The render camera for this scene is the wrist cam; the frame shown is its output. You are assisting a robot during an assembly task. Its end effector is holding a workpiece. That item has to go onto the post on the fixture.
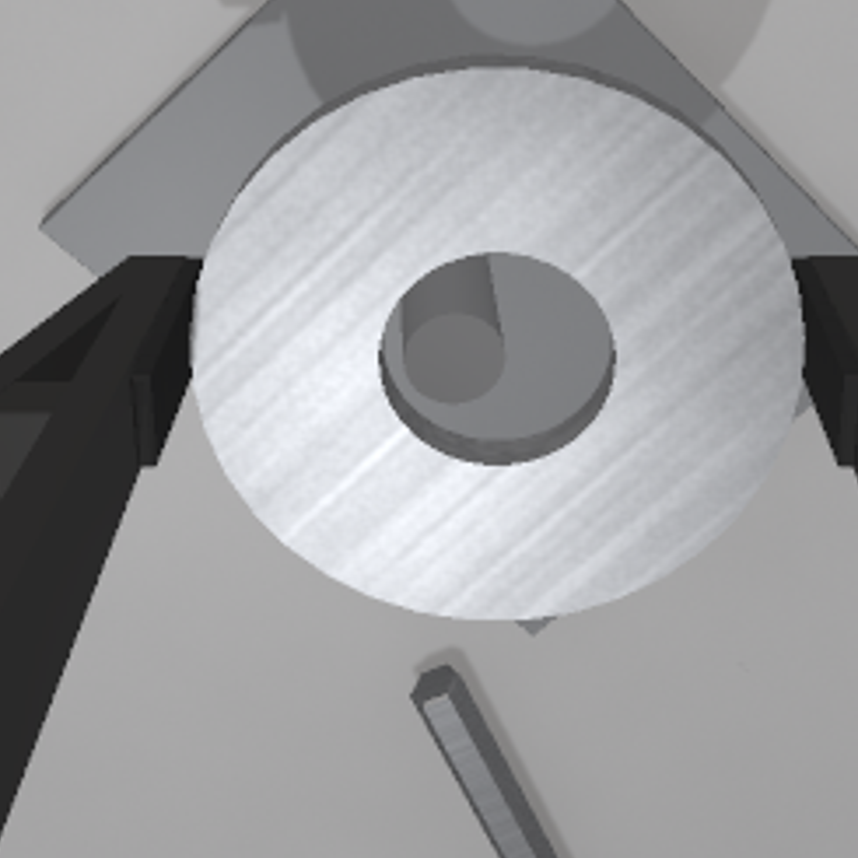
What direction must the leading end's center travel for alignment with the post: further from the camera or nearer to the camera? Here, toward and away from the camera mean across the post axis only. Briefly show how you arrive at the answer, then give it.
Leading end at (497, 339), post at (454, 359)
Gap along the axis ≈ 9.6 mm
Pushed straight on, it lands at (488, 287)
Its miss has a component of 66.0 px nearer to the camera
Scale that way ≈ 9.72 px/mm
Offset = 66.0 / 9.72 = 6.8 mm
Answer: Further
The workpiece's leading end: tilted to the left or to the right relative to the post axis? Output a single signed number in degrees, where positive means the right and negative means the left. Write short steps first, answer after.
Leading end at (497, 339)
10 mm back along its center line: (497, 397)
If it were straight, that would be at (507, 401)
The difference has a component of 10.1 px to the left
At about 12.76 px/mm, that's 10.1 / 12.76 = 0.8 mm
Its tail end leans asin(0.8 / 10) = 5° that way, so its leading end points to the right
Answer: 5
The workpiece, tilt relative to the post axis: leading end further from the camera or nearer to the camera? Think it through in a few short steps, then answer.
Leading end at (497, 339)
10 mm back along its center line: (497, 397)
If it were straight, that would be at (507, 401)
The difference has a component of 4.7 px nearer to the camera
At about 11.1 px/mm, that's 4.7 / 11.1 = 0.4 mm
Its tail end leans asin(0.4 / 10) = 2° that way, so its leading end points further from the camera
Answer: Further
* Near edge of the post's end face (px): (447, 314)
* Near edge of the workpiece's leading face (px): (459, 55)
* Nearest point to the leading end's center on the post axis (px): (460, 414)
